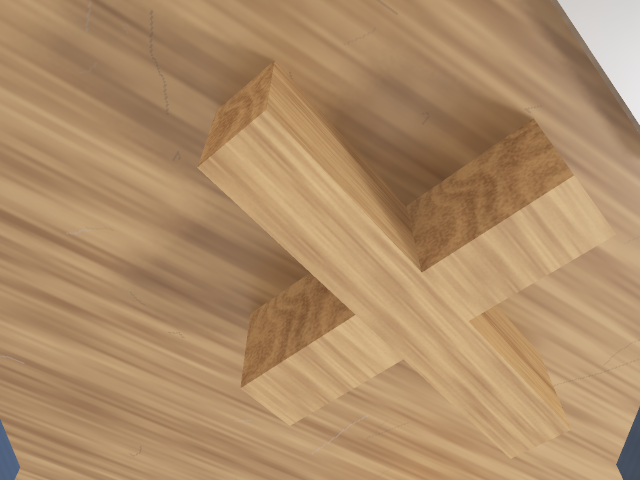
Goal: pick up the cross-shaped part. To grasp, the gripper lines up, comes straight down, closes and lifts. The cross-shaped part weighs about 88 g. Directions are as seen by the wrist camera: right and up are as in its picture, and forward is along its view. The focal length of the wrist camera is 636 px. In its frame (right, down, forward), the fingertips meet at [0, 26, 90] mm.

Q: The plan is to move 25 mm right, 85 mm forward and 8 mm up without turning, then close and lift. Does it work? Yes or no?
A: Yes

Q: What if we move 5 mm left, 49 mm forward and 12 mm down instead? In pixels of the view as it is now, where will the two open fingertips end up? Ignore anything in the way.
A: [93, 416] and [497, 414]

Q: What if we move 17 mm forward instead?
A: [55, 396] and [581, 394]
